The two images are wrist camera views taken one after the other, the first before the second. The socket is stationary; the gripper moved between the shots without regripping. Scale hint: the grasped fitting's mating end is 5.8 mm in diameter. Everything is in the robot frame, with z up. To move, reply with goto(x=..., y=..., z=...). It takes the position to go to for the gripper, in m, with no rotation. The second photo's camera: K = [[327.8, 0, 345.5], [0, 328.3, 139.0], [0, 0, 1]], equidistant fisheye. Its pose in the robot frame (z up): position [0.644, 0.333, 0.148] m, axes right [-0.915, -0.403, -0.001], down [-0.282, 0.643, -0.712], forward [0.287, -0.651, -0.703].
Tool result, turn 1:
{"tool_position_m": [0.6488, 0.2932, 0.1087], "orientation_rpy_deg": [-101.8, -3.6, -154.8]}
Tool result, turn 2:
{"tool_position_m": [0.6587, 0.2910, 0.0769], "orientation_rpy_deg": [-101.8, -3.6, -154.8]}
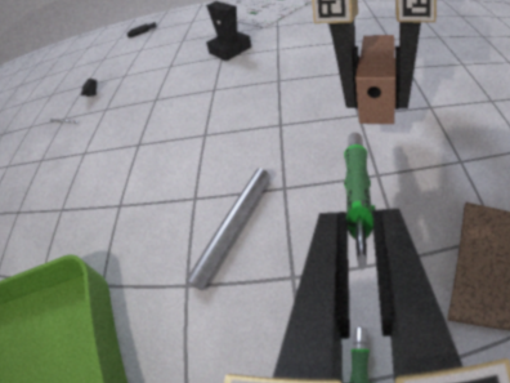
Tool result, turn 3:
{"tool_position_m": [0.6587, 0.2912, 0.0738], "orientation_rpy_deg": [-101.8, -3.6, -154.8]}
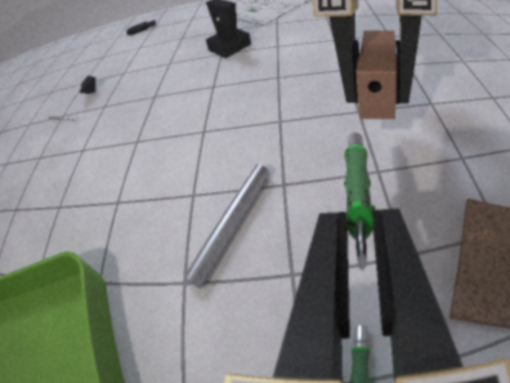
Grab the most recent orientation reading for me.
[-101.8, -3.6, -154.8]
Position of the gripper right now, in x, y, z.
[0.6587, 0.2912, 0.0738]
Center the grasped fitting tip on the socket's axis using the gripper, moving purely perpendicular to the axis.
goto(x=0.6533, y=0.2897, z=0.0709)
